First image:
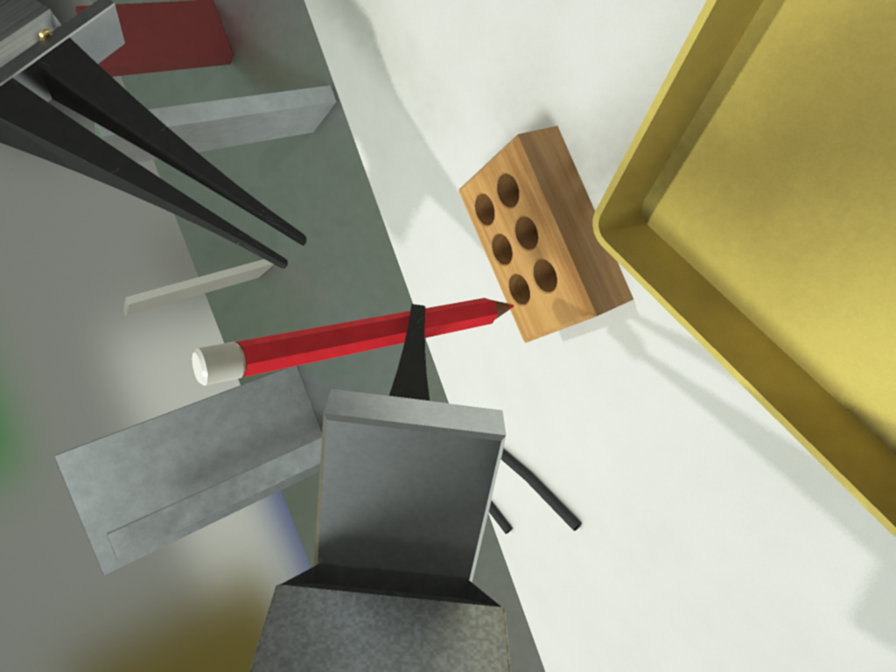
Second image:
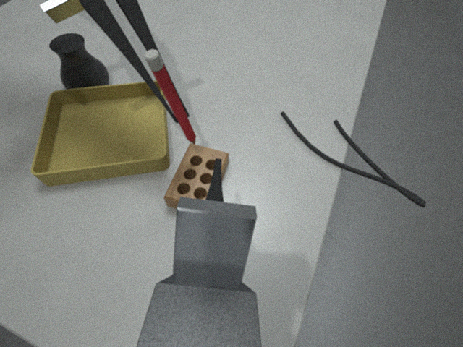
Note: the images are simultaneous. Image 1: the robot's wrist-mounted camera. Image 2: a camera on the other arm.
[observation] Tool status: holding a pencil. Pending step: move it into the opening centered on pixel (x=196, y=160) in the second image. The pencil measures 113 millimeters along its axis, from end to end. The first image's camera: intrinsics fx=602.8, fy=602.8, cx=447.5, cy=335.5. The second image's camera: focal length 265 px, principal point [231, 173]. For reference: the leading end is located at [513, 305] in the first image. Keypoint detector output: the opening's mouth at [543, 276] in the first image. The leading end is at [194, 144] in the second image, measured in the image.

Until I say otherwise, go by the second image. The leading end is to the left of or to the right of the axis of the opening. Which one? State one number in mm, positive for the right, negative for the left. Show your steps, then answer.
Leading end at [194, 144], opening at [196, 160]
Gap along the axis ≈ 20.6 mm
Pushed straight in, it lands at [196, 155]
Its miss has a component of 1.3 px to the right
Scale that way ≈ 0.91 px/mm
Offset = 1.3 / 0.91 = 1.4 mm
So: 1.4
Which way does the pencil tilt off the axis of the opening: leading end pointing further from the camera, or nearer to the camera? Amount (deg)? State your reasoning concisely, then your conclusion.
Leading end at [194, 144]
50 mm back along its center line: [180, 113]
If it were straight, that would be at [189, 109]
The difference has a component of 2.5 px nearer to the camera
At about 0.82 px/mm, that's 2.5 / 0.82 = 3.0 mm
Its back end leans asin(3.0 / 50) = 3° that way, so its leading end points further from the camera
So: further, 3°
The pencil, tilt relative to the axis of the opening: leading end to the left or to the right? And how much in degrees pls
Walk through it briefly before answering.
Leading end at [194, 144]
50 mm back along its center line: [180, 113]
If it were straight, that would be at [189, 109]
The difference has a component of 9.8 px to the left
At about 1.14 px/mm, that's 9.8 / 1.14 = 8.6 mm
Its back end leans asin(8.6 / 50) = 10° that way, so its leading end points to the right
So: right, 10°
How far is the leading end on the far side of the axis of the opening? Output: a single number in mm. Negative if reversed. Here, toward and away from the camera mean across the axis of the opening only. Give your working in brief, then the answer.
The second image: leading end at [194, 144], opening at [196, 160]
The first image: leading end at [513, 305], opening at [543, 276]
Let g be the gap along the axis, d the offset away from the second image's camera, and s the offset to the right in the second image
s ≈ 1.4 mm
In the second image it looks 17.0 mm out along the axis: 0.57 g + 0.82 d = 17.0
In the first image it looks 14.2 mm out along the axis: 0.76 g - 0.35 d + 0.54 s = 14.2
Solving: g = 20.6 mm, d = 6.4 mm
So: 6.4
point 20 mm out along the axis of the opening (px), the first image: [505, 291]
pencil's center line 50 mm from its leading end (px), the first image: [400, 327]
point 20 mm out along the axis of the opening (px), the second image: [194, 149]
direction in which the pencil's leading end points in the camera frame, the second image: [0.14, 0.44, 0.89]
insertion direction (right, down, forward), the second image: [-0.02, 0.52, 0.85]
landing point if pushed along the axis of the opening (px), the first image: [553, 289]
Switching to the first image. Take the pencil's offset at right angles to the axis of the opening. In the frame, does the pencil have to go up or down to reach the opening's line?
It has to go up in the frame.
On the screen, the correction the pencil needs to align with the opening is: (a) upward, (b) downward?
(a) upward
